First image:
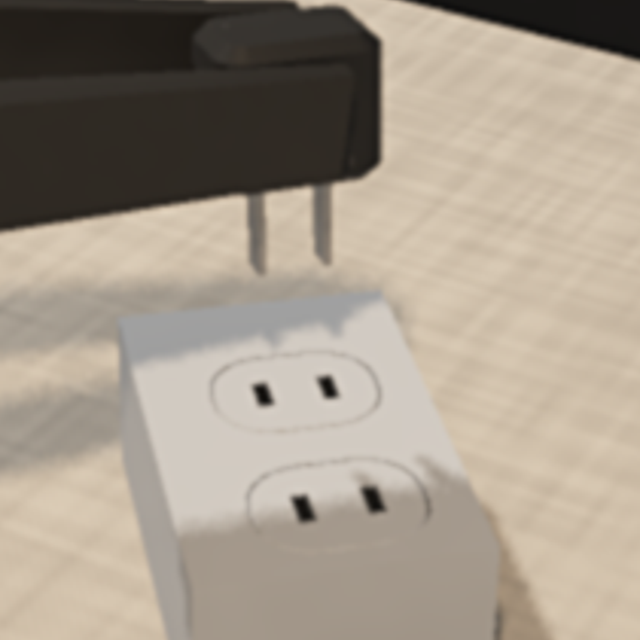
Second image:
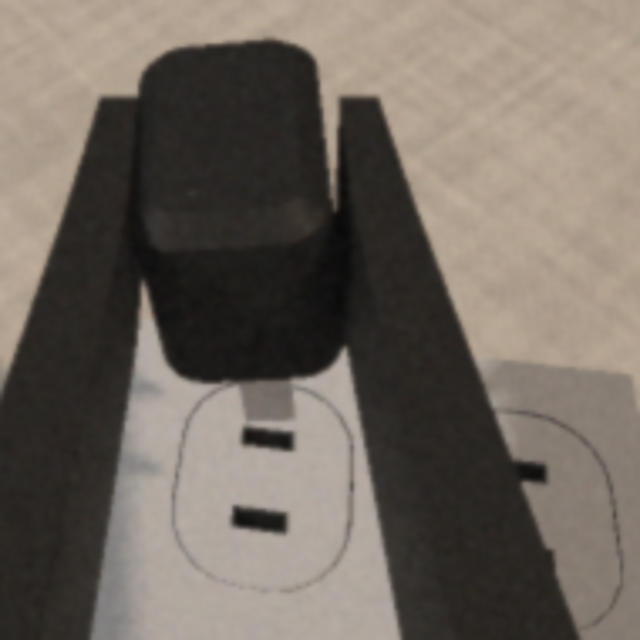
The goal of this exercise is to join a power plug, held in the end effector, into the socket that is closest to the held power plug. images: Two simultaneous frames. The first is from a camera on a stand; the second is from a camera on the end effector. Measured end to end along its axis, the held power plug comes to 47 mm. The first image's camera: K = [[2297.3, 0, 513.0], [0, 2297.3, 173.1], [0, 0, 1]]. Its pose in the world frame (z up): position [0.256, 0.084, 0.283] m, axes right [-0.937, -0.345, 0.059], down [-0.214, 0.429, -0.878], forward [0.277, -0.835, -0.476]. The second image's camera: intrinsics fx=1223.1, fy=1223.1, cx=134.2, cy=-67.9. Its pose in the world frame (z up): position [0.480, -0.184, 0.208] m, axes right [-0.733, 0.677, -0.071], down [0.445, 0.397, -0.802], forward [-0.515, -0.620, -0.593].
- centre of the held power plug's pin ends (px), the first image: (290, 265)
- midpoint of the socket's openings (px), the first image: (295, 390)
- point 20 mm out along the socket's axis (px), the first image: (297, 302)
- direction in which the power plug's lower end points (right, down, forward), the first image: [-0.03, 0.92, 0.39]
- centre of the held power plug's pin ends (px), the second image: (269, 373)
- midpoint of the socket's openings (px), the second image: (263, 478)
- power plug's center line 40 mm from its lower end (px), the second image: (232, 164)
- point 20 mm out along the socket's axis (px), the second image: (262, 400)
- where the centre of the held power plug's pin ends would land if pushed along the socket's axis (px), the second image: (270, 490)
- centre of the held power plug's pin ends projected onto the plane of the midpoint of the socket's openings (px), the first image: (288, 395)
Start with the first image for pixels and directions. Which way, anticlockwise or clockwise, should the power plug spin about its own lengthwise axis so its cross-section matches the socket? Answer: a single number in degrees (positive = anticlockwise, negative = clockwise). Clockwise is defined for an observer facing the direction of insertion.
-7
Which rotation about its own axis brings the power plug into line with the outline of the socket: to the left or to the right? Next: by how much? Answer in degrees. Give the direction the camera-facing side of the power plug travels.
left, 7°
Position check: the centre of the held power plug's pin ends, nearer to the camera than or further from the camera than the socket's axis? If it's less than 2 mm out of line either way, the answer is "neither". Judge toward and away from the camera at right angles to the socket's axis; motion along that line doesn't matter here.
neither
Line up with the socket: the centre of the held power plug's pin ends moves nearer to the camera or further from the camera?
further
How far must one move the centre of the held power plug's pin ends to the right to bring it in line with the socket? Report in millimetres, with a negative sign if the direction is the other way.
1.4
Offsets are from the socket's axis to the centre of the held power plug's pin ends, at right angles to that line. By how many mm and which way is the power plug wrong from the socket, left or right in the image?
1.4 mm left
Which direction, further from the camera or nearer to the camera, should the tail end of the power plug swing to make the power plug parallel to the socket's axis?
nearer
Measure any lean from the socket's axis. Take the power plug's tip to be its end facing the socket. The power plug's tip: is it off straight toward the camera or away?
Toward, by 6°.
